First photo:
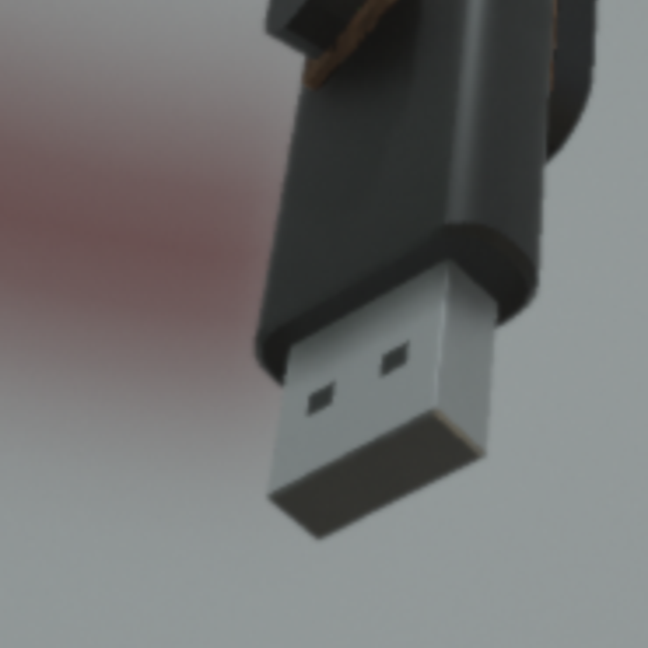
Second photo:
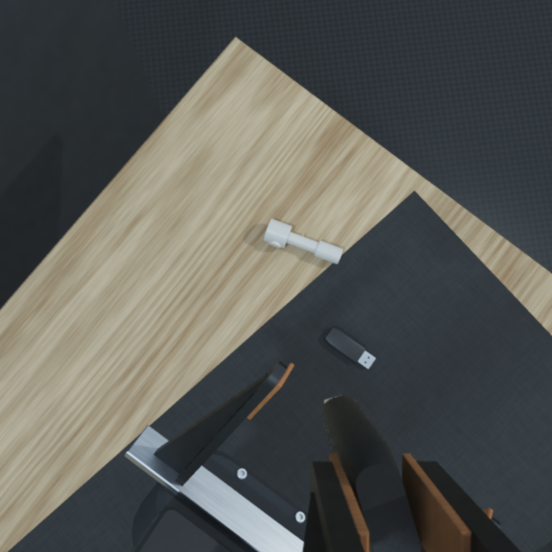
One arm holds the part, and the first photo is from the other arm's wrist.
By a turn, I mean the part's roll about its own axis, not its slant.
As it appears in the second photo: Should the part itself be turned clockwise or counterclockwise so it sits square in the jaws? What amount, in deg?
16 degrees clockwise
